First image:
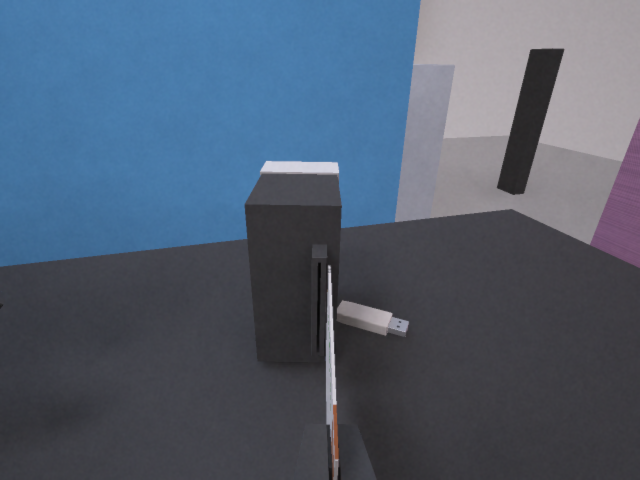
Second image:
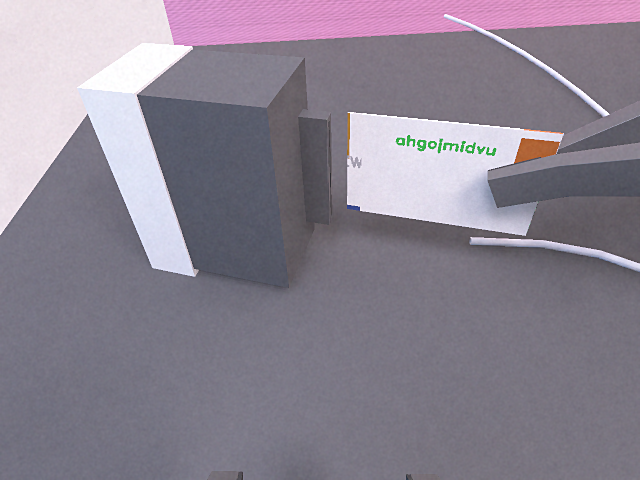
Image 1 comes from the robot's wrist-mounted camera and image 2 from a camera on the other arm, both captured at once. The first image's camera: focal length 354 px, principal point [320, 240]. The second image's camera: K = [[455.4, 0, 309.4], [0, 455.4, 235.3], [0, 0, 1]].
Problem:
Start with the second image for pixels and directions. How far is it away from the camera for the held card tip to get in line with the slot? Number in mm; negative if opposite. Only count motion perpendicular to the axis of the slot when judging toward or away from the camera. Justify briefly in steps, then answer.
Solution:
The second image: tip at [347, 164], slot at [330, 173]
The first image: tip at [327, 314], slot at [318, 310]
Let g be the gap along the axis, d the offset away from the second image's camera, and s the offset downward in the second image
s ≈ -5.1 mm
In the second image it looks 7.4 mm out along the axis: 0.98 g + 0.22 d = 7.4
In the first image it looks 4.4 mm across the axis (right is positive): 0.81 d - 0.58 s = 4.4
Solving: g = 7.2 mm, d = 1.8 mm
=> -1.8
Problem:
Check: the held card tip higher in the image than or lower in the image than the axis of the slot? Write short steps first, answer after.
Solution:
Tip at [347, 164], slot at [330, 173]
Gap along the axis ≈ 7.2 mm
Pushed straight in, it lands at [332, 162]
Its miss has a component of 10.8 px up in the image
Scale that way ≈ 2.12 px/mm
Offset = 10.8 / 2.12 = 5.1 mm
=> higher
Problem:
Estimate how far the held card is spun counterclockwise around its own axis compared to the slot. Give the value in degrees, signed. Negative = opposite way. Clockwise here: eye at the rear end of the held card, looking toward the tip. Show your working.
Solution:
Across its tip, its midline runs from [347, 206] to [347, 115]
Matched to the slot, that would run from [347, 206] to [347, 115]
So it's rolled about 0°
=> 0
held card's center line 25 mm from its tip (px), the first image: [328, 353]
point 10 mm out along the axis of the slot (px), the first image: [318, 323]
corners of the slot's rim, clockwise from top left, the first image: [317, 264], [321, 264], [319, 351], [316, 351]
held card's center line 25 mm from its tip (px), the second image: [400, 171]
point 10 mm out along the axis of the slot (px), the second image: [350, 175]
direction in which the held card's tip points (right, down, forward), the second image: [-0.96, -0.16, 0.24]
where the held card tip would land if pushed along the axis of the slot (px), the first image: [327, 305]
